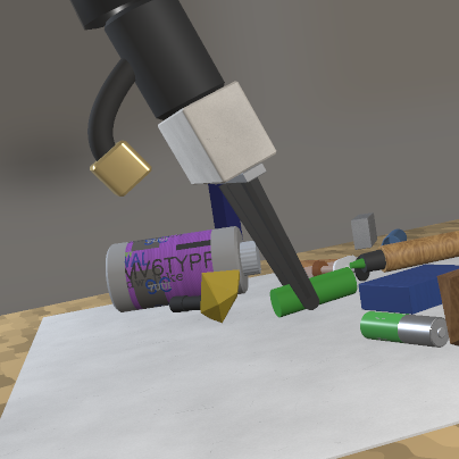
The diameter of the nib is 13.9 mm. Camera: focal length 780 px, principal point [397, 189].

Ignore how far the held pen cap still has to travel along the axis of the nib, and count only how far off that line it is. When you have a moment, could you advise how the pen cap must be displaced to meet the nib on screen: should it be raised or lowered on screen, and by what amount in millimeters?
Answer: Raised, 9 mm
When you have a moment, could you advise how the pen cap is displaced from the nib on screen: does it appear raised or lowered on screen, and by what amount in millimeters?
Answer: Lowered, 9 mm
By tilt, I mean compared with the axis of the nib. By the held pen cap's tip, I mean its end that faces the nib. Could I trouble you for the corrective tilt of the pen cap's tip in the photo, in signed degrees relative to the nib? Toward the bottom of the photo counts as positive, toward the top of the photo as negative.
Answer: +5°
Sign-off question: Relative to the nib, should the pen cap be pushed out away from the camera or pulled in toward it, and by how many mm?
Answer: Out away from the camera, 4 mm
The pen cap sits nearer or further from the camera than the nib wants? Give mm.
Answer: Nearer, 4 mm.
